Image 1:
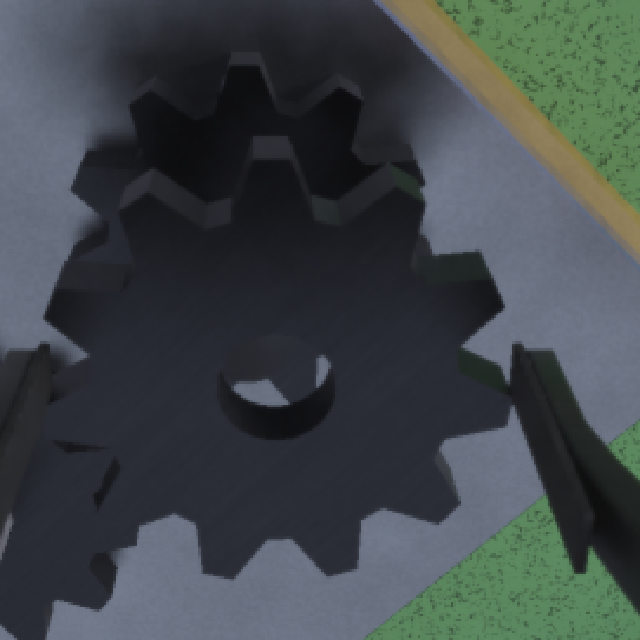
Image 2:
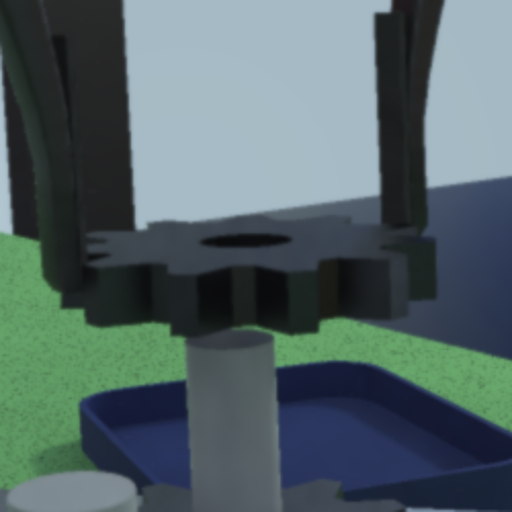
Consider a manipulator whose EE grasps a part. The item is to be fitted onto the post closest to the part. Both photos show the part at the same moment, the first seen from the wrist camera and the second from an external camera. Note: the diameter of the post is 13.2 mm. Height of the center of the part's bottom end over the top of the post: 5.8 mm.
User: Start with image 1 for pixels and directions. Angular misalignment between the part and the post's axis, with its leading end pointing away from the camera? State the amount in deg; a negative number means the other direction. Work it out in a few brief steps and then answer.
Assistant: If it were straight, the part would be seen about 27° from end-on
It's seen about 27° from end-on
Its tail end leans 27 - 27 = 0°
So: 0

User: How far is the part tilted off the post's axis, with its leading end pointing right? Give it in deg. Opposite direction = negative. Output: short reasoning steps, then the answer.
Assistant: Leading end at (274, 356)
10 mm back along its center line: (276, 395)
If it were straight, that would be at (275, 396)
The difference has a component of 1.2 px right
At about 8.78 px/mm, that's 1.2 / 8.78 = 0.1 mm
Its tail end leans asin(0.1 / 10) = 1° that way, so its leading end points left
So: -1

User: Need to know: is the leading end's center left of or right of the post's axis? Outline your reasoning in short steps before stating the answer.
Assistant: Leading end at (274, 356), post at (246, 336)
Gap along the axis ≈ 5.8 mm
Pushed straight on, it lands at (274, 335)
Its miss has a component of 28.0 px right
Scale that way ≈ 7.94 px/mm
Offset = 28.0 / 7.94 = 3.5 mm
So: Right
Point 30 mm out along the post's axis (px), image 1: (242, 463)
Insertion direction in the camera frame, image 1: [-0.01, -0.43, 0.90]
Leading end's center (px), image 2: (247, 296)
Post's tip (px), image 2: (229, 338)
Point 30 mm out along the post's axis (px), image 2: (219, 135)
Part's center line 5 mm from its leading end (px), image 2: (246, 263)
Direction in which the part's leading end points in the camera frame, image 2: [0.04, 0.99, 0.13]
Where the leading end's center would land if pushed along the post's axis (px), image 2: (249, 335)
